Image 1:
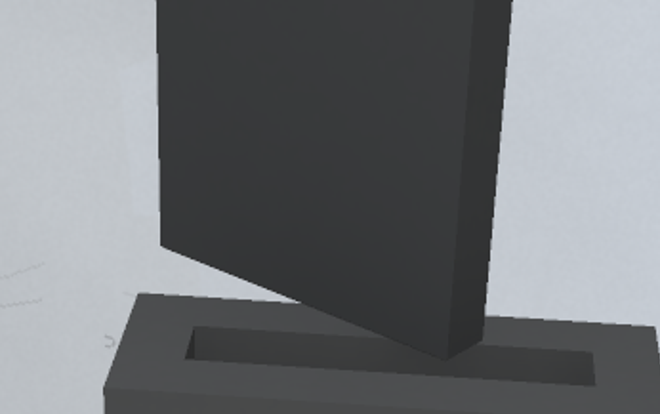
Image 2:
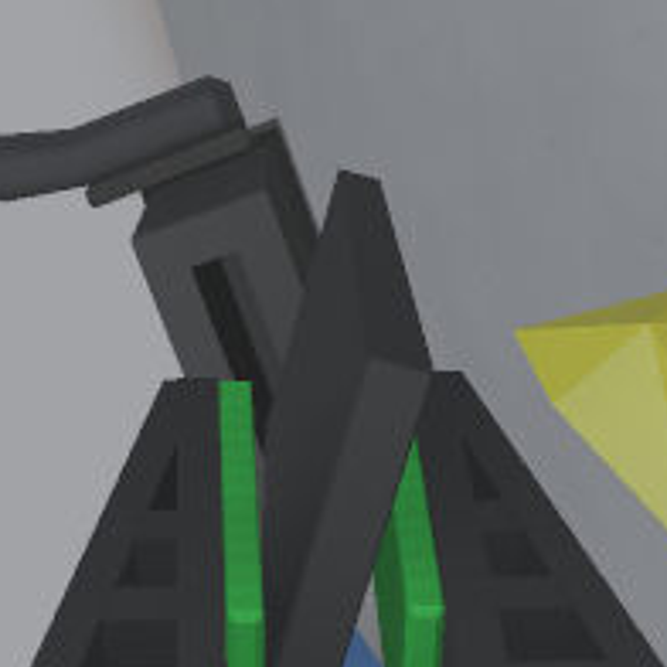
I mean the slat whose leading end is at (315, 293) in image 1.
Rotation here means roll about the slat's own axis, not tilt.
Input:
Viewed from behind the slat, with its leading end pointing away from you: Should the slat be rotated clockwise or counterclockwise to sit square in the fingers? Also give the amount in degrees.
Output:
counterclockwise, 16°

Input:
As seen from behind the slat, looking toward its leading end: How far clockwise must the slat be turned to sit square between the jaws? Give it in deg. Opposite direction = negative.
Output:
-16

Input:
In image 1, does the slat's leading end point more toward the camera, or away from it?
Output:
away

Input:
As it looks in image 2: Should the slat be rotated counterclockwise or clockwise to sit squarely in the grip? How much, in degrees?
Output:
counterclockwise, 16°
